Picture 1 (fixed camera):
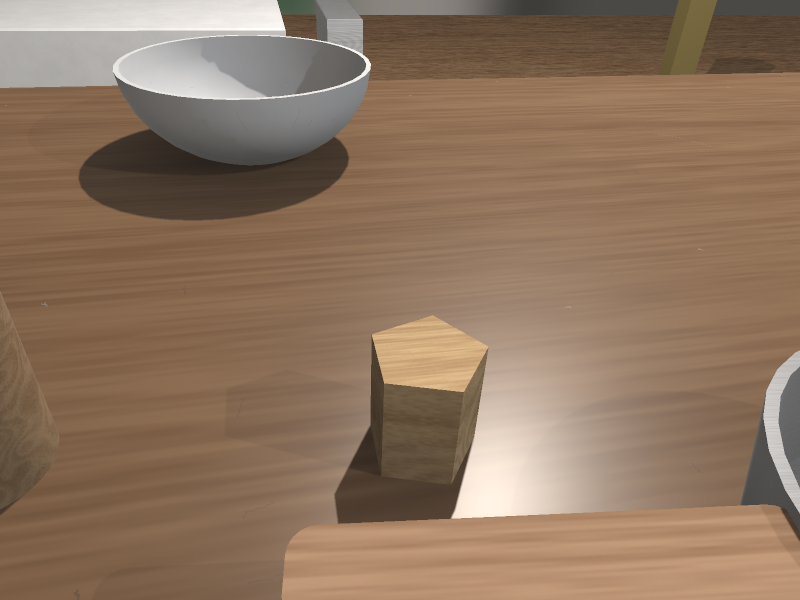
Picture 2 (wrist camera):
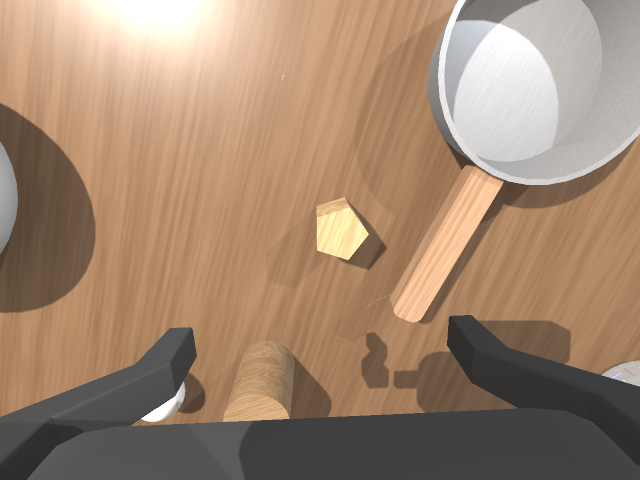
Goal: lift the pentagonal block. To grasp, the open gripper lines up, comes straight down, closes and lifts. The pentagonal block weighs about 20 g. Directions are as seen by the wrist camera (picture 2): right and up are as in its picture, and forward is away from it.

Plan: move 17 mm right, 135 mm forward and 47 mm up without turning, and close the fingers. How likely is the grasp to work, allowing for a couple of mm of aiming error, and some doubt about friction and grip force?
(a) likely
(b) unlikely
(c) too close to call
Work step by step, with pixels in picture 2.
Open fingertips: (290, 217) and (401, 212)
Their height above the table: 21 mm
Way in: clear.
The fingers overlap it by 18 mm from their tips.
Width at the pads: 29 mm
Once gripped, the pads press on it about 20° from head-on.
Weight: about 20 g
Center of mass: (338, 226), 9 mm horizontally from the middle of where it's gripped
The pads can hold that.
Answer: a
